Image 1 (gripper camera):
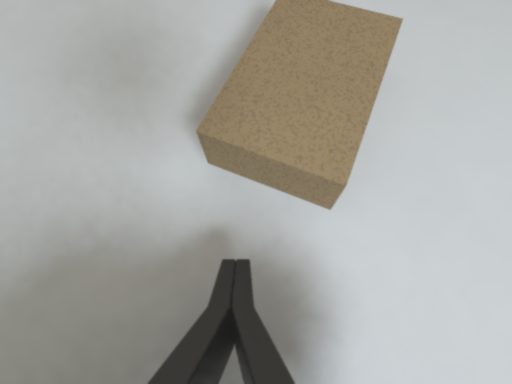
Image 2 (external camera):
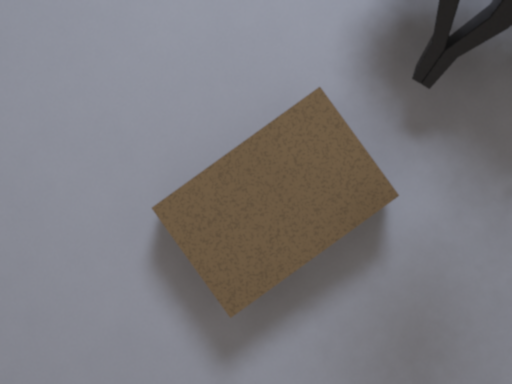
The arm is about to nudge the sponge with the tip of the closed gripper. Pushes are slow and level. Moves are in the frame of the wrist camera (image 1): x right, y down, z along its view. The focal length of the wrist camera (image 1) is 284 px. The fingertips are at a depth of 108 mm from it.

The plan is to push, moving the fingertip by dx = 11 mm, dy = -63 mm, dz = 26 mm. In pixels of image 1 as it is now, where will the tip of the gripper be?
[264, 131]

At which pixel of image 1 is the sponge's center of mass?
[304, 91]

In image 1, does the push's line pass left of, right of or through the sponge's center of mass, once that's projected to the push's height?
Left of it

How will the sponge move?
It slides, and turns clockwise by about 5° (seen from above).

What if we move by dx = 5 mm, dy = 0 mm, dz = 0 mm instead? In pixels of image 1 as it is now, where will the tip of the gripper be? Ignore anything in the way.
[251, 279]

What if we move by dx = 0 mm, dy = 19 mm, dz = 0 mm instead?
[237, 329]

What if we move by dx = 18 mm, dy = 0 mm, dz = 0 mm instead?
[283, 280]
